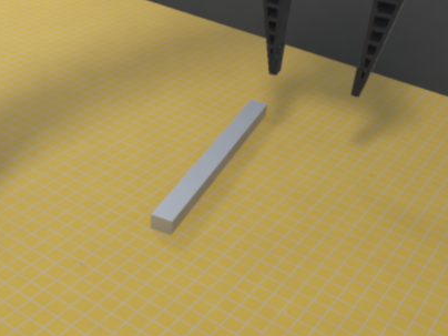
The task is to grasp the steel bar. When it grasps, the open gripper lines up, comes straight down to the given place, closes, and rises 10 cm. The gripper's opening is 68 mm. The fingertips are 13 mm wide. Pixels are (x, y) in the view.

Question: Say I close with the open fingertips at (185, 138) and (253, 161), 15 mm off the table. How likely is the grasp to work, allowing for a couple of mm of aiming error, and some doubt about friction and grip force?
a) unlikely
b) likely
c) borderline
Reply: c
